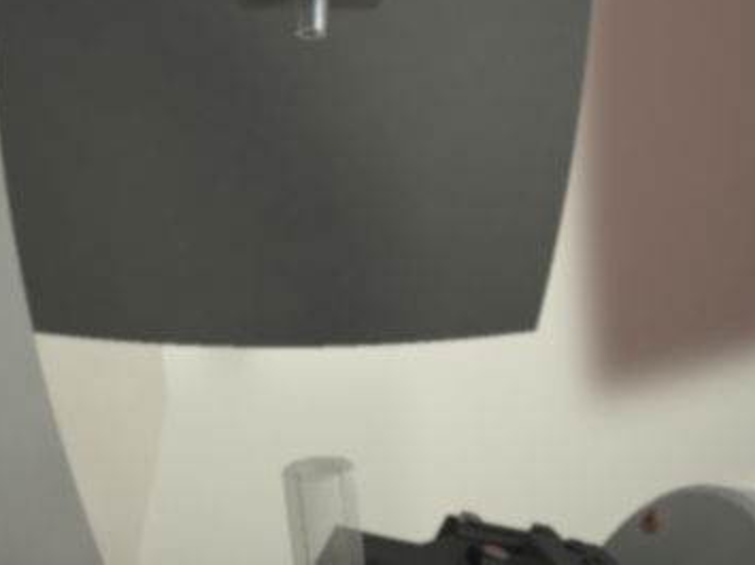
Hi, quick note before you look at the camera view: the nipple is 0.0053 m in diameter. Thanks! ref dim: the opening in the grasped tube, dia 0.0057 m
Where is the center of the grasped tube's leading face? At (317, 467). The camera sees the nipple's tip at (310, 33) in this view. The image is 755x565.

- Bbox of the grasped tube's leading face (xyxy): [282, 455, 353, 480]
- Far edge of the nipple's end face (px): (310, 38)
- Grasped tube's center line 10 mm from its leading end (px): (324, 529)
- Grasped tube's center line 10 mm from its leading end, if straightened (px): (317, 529)
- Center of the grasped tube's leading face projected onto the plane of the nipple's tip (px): (318, 35)
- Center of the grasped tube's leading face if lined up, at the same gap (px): (309, 469)
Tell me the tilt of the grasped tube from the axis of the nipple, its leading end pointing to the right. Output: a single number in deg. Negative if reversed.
-6
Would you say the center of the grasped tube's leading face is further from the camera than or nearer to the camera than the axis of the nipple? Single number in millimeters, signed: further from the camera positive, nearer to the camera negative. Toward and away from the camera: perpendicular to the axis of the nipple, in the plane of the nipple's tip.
0.9
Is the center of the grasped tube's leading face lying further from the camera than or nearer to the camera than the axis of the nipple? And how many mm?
0.9 mm further
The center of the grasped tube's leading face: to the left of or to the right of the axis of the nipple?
Right
